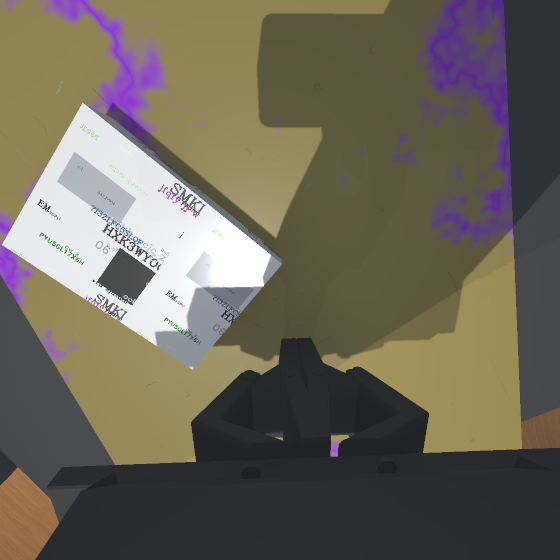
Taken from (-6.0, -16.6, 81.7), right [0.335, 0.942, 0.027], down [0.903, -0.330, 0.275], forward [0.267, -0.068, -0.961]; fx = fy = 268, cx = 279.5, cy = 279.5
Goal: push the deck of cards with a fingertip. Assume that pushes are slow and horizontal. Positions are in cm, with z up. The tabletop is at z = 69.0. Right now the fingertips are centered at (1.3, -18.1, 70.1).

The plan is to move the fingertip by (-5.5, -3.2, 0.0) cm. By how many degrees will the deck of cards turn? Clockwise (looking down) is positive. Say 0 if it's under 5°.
0

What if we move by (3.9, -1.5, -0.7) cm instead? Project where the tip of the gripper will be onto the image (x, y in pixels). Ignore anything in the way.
(293, 416)
